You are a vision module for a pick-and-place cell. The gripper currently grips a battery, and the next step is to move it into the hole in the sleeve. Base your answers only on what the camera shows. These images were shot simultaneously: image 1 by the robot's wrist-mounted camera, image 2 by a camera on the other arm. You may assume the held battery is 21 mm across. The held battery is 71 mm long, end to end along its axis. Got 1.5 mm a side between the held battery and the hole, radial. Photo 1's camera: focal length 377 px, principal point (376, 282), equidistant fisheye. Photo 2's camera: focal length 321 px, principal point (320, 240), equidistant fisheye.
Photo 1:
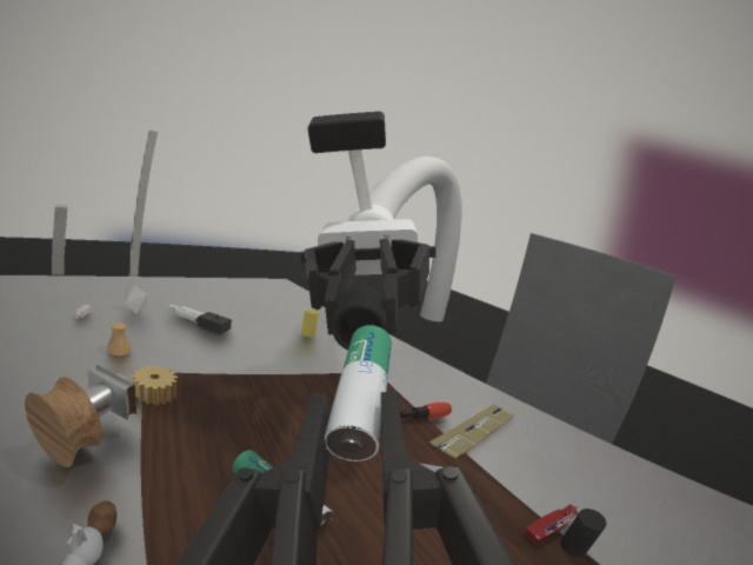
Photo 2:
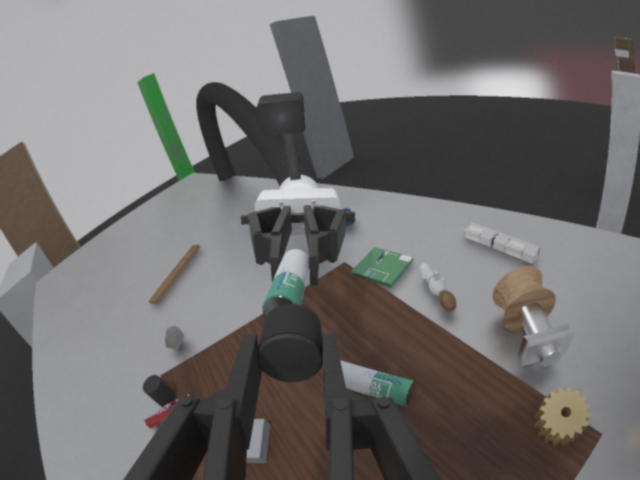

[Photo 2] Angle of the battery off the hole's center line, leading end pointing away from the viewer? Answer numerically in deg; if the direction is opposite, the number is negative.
-2

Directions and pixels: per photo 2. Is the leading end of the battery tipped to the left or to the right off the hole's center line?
Left

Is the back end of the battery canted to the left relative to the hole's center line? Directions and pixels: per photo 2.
No
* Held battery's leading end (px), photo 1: (371, 342)
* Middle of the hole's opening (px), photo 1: (359, 330)
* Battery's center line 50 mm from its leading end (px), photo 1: (358, 408)
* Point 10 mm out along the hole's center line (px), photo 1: (357, 339)
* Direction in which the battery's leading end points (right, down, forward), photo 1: [0.10, -0.42, 0.90]
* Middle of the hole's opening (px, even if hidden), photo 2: (292, 327)
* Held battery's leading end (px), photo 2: (280, 311)
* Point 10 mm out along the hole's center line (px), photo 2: (293, 316)
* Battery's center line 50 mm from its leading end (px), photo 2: (292, 273)
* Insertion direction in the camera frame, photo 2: [0.03, 0.37, -0.93]
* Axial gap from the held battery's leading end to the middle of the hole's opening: 14.6 mm
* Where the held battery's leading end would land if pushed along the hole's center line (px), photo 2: (278, 326)
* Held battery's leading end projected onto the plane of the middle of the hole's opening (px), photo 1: (372, 328)
